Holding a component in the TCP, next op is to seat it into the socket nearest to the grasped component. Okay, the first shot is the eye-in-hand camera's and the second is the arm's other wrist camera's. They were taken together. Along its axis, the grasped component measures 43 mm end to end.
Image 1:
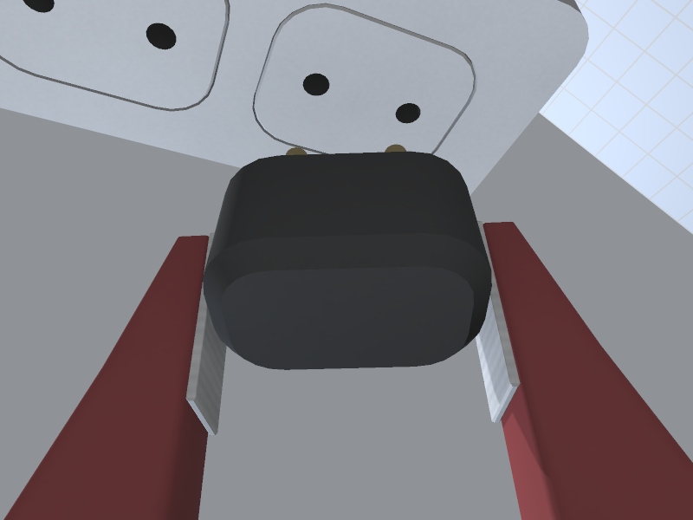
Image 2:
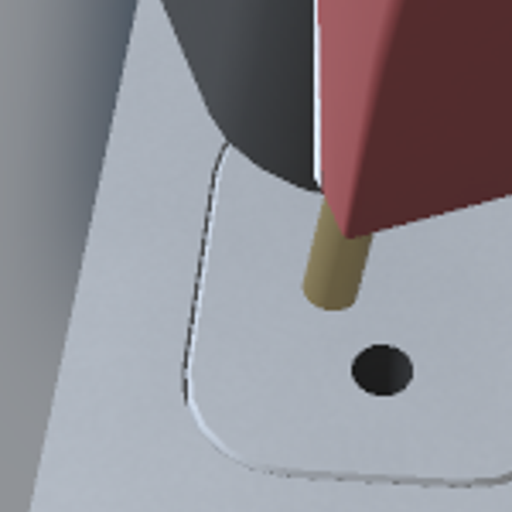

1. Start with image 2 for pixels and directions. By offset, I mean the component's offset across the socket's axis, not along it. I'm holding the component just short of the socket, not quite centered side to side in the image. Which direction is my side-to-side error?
Leftward.

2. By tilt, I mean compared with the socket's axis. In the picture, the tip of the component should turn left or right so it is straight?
right

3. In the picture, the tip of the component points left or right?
left

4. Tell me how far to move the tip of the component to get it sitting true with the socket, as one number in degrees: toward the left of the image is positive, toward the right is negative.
-10°

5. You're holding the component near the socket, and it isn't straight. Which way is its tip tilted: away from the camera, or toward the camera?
toward

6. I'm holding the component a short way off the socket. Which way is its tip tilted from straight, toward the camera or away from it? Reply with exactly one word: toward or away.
toward

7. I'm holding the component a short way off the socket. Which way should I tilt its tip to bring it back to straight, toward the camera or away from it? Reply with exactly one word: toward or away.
away

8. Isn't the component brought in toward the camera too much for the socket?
No

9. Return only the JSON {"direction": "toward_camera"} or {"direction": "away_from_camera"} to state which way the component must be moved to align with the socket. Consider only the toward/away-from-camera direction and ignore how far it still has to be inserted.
{"direction": "toward_camera"}

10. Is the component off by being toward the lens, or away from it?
Away from the lens, 1.1 mm.

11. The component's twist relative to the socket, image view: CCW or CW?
CCW

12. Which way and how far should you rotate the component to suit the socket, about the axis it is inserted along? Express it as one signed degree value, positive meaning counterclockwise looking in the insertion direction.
-23°
